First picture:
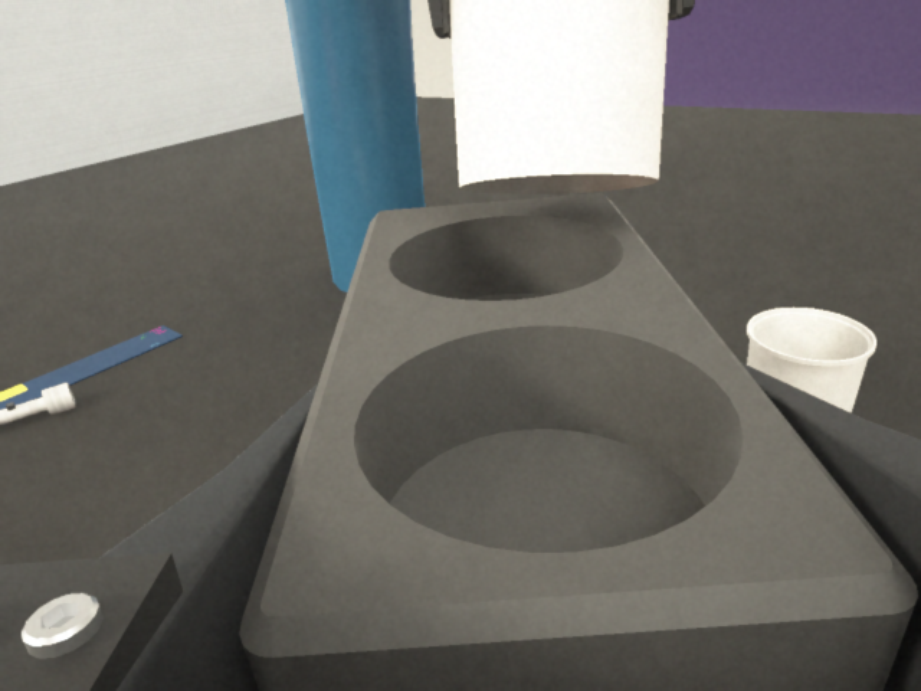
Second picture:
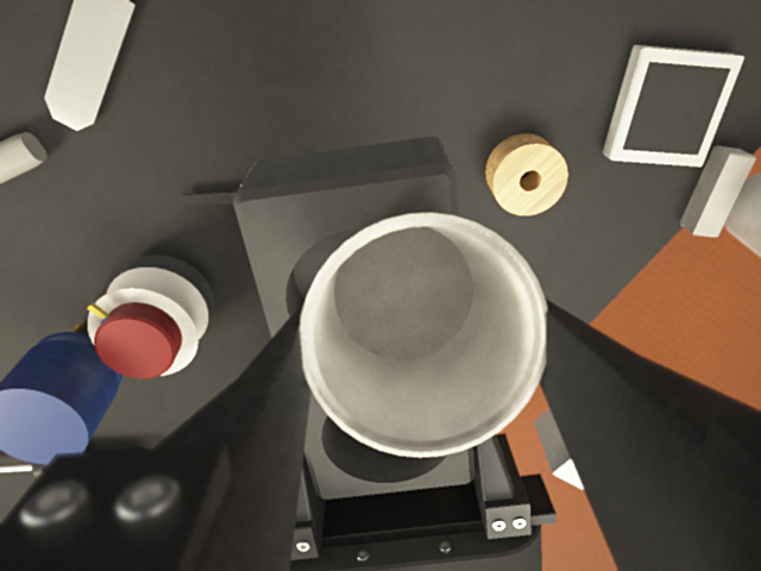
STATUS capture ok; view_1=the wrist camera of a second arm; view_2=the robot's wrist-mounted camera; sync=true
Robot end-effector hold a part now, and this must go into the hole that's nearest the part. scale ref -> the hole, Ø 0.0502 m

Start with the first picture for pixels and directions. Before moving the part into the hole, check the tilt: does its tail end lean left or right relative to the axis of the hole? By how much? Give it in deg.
1° right
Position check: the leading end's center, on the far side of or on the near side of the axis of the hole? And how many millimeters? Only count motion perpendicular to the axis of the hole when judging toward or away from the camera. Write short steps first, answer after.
The first picture: leading end at (556, 185), hole at (504, 251)
The second picture: leading end at (403, 292), hole at (364, 300)
Let g be the gap along the axis, d the offset away from the first picture's camera, and s the offset to the right in the first picture
s ≈ 11.8 mm
In the first picture it looks 13.7 mm out along the axis: 0.94 g + 0.35 d - 0.02 s = 13.7
In the second picture it looks -2.5 mm out along the axis: 0.53 g - 0.85 d - 0.03 s = -2.5
Solving: g = 11.3 mm, d = 9.6 mm
So: 9.6 mm to the far side
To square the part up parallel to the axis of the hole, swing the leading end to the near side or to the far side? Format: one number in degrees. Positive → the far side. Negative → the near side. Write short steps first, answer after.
If it were straight, the part would be seen about 75° from end-on
It's seen about 95° from end-on
Its tail end leans 95 - 75 = 20° to the far side, so its leading end points to the near side
So: 20
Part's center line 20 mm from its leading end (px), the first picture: (556, 89)
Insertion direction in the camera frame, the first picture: [0.08, 0.88, 0.48]
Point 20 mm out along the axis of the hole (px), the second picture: (364, 337)
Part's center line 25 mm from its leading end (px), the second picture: (411, 310)
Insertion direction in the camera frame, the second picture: [-0.03, -0.50, 0.87]
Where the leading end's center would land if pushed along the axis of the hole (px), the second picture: (401, 273)
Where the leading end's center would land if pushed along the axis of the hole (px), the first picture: (557, 234)
